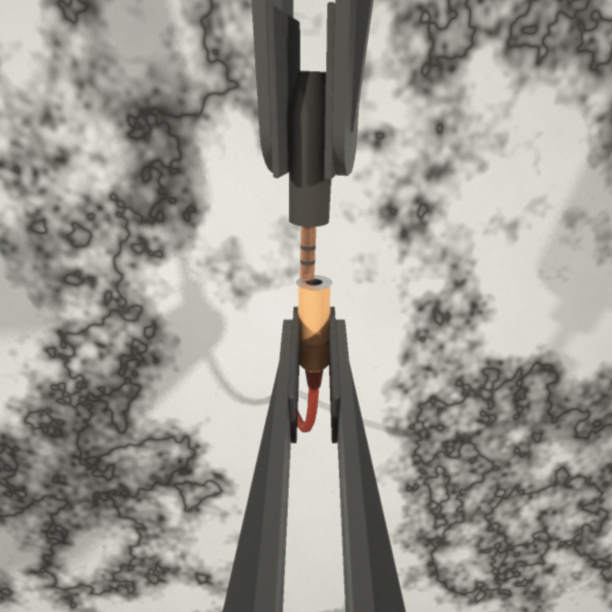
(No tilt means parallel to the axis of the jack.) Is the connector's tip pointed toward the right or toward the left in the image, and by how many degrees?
Toward the left, 2°

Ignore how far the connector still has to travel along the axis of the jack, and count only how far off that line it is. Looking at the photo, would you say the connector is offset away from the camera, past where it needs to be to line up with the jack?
Yes

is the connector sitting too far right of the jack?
no

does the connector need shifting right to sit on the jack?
yes

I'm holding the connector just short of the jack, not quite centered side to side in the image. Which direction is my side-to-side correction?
Rightward.
